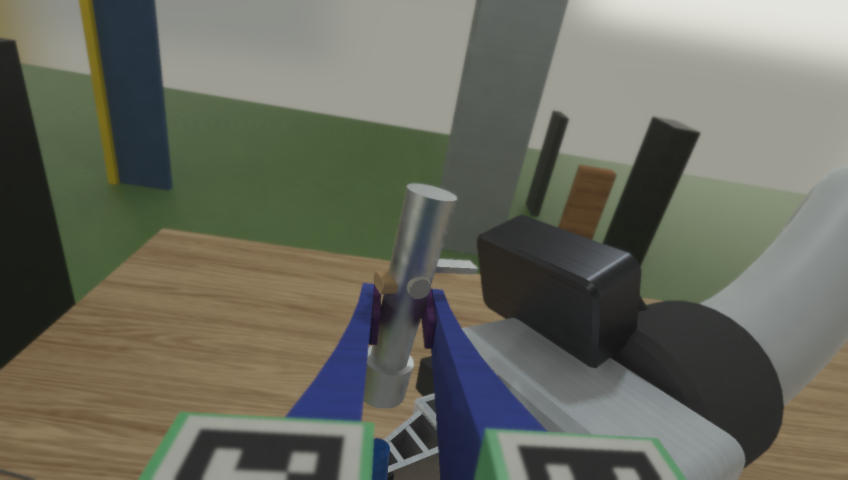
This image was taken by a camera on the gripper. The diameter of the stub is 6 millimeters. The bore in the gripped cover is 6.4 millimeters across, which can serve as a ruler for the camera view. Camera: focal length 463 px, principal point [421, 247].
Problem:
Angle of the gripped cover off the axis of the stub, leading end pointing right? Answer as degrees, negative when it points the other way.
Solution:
-8
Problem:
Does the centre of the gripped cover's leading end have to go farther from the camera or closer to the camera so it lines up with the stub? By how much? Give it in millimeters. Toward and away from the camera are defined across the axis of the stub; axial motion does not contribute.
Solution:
Closer, 6.7 mm
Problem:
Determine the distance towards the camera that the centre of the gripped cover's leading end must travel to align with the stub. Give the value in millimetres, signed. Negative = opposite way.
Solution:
6.7
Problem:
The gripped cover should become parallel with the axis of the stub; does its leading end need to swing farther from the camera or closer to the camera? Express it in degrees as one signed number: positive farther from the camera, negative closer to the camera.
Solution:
0
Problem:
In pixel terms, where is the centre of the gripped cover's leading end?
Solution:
[380, 392]
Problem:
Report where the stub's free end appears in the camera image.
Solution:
[376, 444]
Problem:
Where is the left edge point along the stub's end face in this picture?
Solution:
[367, 444]
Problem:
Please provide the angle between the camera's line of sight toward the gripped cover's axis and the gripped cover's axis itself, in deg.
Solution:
52 degrees
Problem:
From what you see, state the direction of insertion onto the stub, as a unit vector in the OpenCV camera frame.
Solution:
[-0.09, 0.93, 0.36]
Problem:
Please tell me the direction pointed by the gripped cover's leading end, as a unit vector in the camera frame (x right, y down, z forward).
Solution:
[-0.24, 0.91, 0.35]
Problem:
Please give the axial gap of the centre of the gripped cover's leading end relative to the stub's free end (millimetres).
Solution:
9.1 mm
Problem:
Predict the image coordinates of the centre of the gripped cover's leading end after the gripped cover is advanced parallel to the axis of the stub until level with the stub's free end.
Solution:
[377, 423]
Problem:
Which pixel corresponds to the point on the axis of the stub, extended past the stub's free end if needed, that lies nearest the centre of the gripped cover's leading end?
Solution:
[379, 412]
